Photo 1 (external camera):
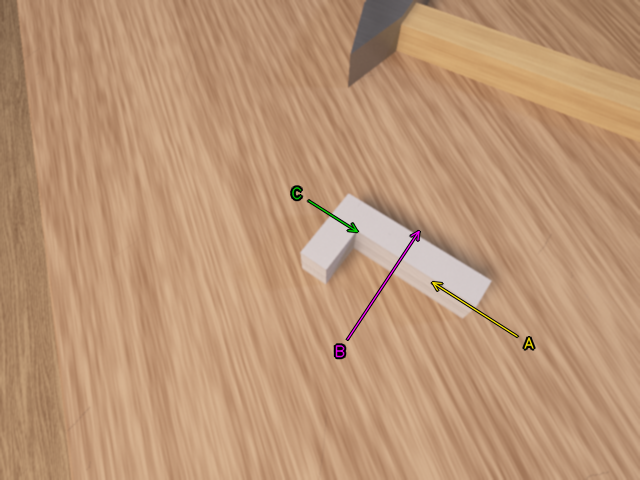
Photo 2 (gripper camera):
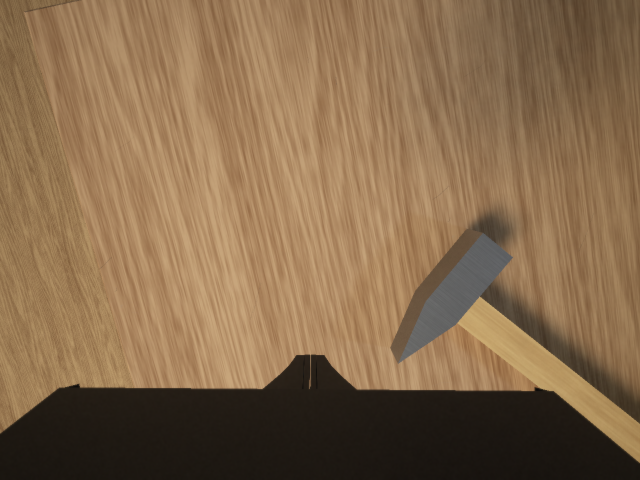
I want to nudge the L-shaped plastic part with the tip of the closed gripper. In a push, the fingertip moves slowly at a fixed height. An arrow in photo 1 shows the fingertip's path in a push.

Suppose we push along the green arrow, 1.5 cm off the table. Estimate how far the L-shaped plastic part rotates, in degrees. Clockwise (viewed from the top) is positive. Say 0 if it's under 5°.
0

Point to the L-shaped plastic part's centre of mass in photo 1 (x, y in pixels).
[386, 253]
